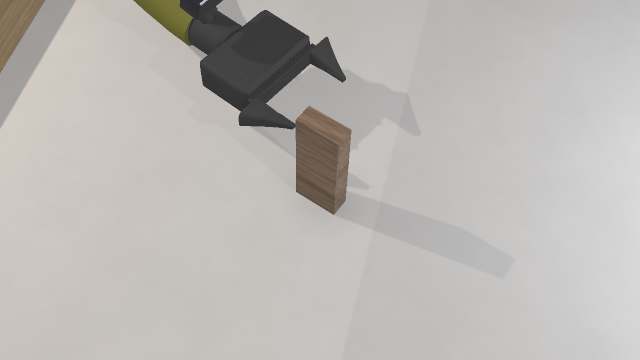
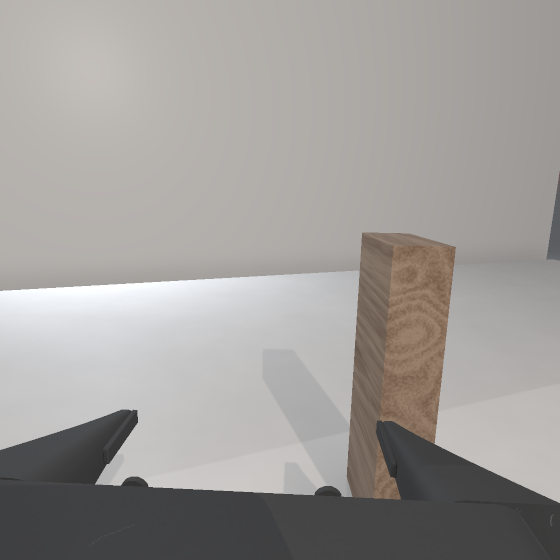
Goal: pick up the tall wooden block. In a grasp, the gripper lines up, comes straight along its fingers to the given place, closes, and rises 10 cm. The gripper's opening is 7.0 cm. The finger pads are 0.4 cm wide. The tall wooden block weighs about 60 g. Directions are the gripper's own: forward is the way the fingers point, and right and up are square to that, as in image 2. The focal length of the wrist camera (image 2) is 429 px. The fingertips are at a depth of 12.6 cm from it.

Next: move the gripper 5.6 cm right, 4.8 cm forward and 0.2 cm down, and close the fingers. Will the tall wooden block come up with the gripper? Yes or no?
Yes

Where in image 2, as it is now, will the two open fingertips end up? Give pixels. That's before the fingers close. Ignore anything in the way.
[320, 365] and [496, 372]
